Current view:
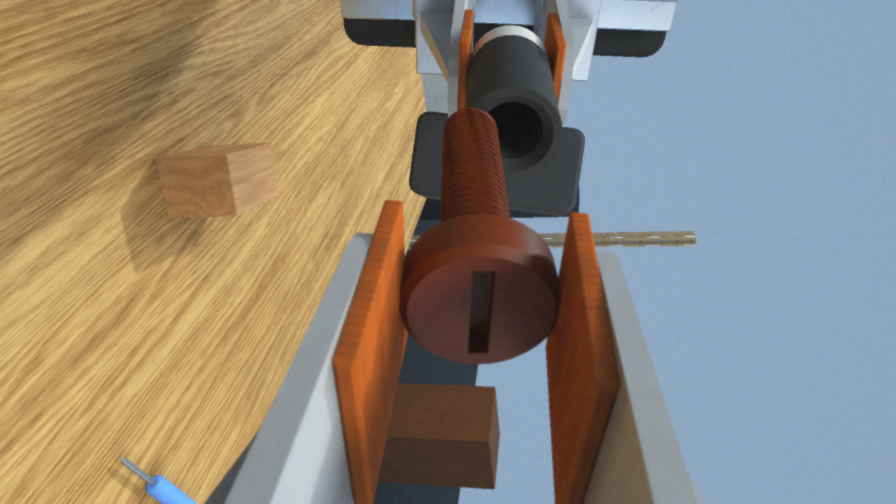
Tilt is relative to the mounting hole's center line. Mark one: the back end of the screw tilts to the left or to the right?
right
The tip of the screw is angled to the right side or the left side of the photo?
It is angled to the left side.
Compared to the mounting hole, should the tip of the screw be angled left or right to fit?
Right.
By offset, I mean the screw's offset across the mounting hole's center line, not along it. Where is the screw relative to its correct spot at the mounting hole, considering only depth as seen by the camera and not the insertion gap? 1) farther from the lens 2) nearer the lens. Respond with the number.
2
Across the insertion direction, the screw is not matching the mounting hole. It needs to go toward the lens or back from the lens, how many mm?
Back from the lens, 1 mm.
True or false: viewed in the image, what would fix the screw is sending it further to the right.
True
